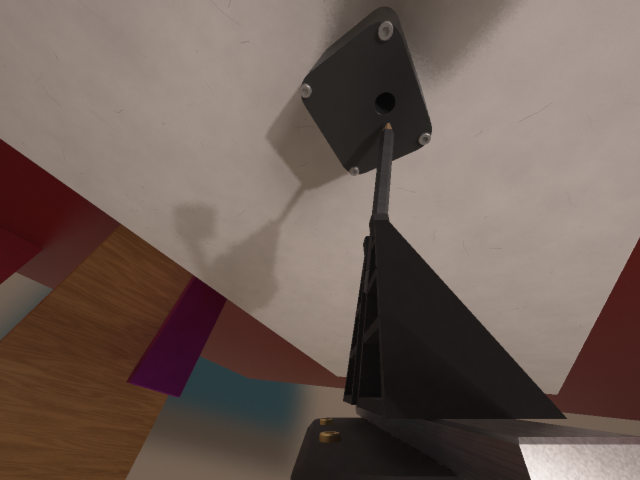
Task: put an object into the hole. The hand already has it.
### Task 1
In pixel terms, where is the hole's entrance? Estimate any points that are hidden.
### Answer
[384, 104]

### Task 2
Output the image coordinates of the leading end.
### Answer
[388, 121]

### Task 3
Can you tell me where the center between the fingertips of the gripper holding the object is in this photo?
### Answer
[374, 230]

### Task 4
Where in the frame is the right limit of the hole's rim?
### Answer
[395, 102]

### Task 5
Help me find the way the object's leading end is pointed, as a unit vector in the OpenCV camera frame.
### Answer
[0.18, -0.90, 0.39]

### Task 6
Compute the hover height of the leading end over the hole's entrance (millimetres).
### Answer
2.8 mm

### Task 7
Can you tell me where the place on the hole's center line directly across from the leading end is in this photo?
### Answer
[384, 106]

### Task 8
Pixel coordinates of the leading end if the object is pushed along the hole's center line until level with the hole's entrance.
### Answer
[388, 119]

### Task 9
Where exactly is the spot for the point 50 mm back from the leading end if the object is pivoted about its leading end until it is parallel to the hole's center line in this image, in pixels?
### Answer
[388, 171]

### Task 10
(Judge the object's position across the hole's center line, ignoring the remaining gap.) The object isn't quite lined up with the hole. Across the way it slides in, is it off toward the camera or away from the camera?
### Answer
away

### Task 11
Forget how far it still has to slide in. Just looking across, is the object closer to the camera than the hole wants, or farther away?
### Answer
farther away

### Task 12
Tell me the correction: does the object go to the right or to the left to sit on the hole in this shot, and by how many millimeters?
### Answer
To the left, 2.1 millimeters

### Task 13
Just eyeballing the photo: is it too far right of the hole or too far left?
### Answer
It's too far right.

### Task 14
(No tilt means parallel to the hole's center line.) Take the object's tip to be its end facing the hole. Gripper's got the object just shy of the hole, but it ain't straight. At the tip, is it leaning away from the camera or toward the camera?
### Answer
Toward

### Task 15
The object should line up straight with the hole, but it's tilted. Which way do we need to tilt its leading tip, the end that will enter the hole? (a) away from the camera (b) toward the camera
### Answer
a

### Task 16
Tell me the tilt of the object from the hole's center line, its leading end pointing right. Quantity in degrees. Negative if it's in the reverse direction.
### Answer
3.3

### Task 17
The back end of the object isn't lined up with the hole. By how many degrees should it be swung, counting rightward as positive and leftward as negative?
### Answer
+3.3°
